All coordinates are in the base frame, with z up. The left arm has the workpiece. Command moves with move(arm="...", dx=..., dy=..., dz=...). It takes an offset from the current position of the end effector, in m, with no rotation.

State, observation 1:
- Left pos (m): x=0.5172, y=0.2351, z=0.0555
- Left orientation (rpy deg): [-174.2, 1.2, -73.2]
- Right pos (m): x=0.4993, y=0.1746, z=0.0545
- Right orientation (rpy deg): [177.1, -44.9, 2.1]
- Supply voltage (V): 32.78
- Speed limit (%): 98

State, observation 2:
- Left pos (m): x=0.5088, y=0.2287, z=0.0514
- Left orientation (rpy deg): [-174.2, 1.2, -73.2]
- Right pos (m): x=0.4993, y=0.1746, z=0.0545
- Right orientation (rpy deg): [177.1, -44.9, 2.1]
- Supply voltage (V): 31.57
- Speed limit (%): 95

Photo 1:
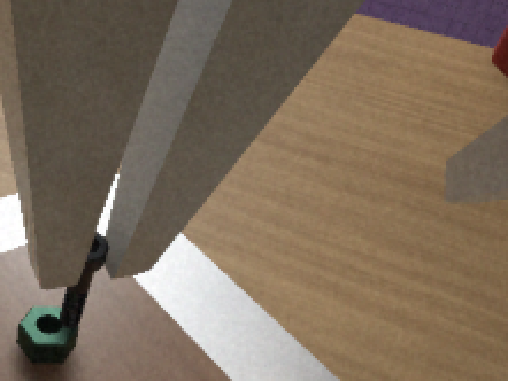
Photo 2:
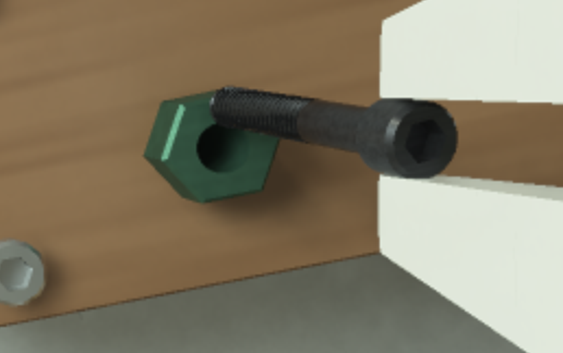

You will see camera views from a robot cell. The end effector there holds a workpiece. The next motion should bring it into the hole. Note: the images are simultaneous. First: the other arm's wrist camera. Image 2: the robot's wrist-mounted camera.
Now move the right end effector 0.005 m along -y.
move(arm="right", dx=0.0000, dy=-0.0050, dz=0.0000)

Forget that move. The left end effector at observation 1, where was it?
x=0.5172, y=0.2351, z=0.0555

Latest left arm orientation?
[-174.2, 1.2, -73.2]
